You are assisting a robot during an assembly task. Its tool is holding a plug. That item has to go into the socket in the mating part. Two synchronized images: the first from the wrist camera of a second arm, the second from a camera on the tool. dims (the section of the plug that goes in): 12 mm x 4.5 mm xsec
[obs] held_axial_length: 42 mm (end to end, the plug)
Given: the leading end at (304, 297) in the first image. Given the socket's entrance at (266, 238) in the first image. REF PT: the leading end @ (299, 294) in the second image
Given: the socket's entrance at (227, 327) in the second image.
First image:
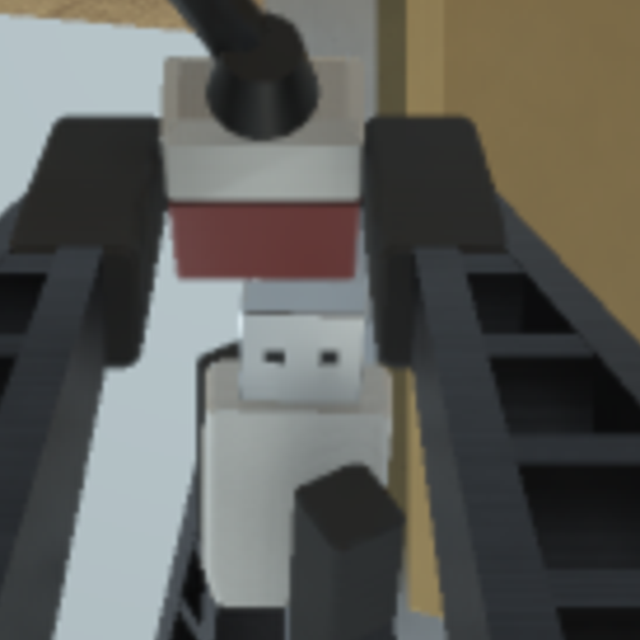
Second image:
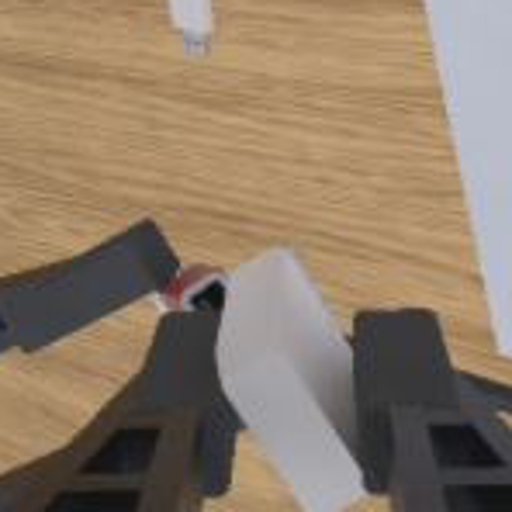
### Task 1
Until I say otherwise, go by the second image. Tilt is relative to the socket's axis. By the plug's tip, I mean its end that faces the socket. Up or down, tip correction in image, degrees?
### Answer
Down 17.9°
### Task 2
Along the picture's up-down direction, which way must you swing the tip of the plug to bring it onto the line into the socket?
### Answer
Downward
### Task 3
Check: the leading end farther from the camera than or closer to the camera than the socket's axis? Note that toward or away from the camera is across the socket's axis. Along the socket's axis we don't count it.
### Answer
Farther
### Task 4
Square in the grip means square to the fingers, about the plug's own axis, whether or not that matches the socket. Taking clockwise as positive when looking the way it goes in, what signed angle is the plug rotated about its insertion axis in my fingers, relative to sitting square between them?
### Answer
-30.9°
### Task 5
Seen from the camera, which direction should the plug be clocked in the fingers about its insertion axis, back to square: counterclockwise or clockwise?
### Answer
clockwise
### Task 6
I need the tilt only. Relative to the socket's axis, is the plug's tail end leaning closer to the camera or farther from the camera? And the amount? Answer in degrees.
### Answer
Closer, 13.0 deg
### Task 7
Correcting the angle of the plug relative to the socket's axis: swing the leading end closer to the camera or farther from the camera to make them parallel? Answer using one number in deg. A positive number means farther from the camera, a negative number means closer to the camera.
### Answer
-13.0
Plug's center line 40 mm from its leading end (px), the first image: (289, 572)
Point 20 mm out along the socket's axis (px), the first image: (268, 335)
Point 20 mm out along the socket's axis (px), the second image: (268, 341)
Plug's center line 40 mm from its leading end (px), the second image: (296, 428)
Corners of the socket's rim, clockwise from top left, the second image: (187, 298), (218, 277), (267, 354), (237, 376)
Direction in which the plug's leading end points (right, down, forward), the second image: [-0.01, -0.21, 0.98]
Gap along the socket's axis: 24 mm
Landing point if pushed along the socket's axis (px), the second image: (248, 283)
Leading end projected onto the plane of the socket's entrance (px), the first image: (305, 179)
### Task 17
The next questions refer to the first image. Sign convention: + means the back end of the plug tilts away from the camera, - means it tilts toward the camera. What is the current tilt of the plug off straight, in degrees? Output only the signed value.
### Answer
-21.9
